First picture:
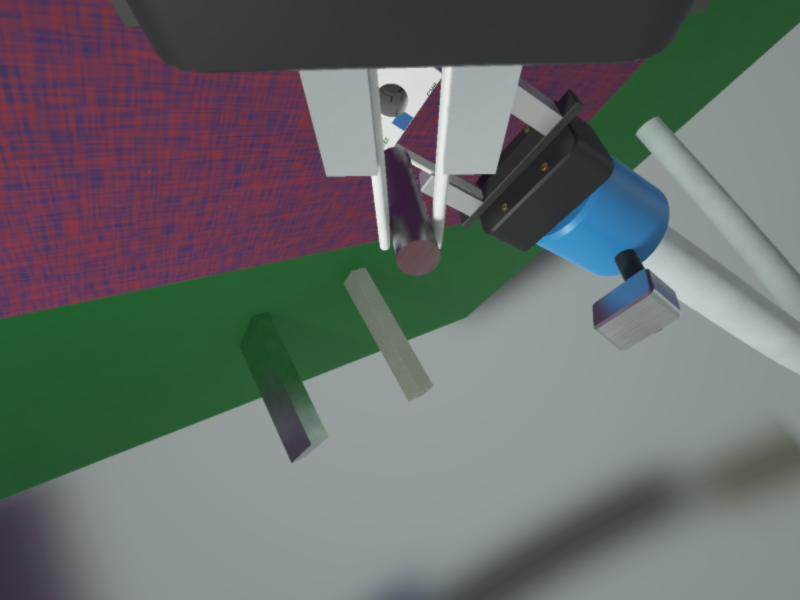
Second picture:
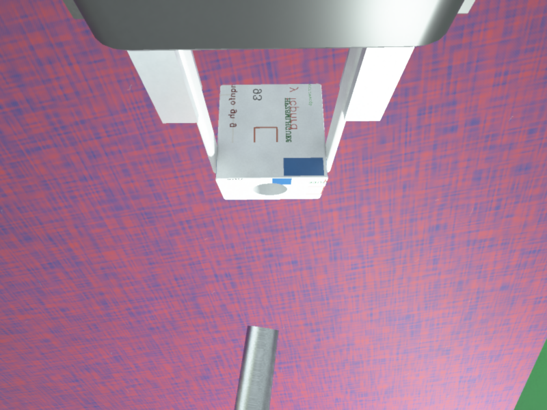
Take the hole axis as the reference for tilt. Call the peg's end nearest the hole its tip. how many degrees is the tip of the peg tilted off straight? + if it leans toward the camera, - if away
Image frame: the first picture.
-5.2°

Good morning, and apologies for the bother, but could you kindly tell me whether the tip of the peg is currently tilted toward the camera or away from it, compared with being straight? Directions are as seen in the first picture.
Away

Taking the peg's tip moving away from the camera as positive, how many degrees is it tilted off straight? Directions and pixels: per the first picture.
5.2°

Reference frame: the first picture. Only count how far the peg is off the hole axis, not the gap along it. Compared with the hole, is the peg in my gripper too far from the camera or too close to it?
It's too close to the camera.

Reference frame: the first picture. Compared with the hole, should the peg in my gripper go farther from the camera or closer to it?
It should go farther from the camera.

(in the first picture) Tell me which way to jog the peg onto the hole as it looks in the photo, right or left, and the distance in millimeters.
Left, 4 millimeters

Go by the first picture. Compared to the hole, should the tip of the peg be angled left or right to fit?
Right.

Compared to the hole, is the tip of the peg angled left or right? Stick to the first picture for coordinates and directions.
Left.

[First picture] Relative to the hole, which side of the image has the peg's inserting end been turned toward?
Left
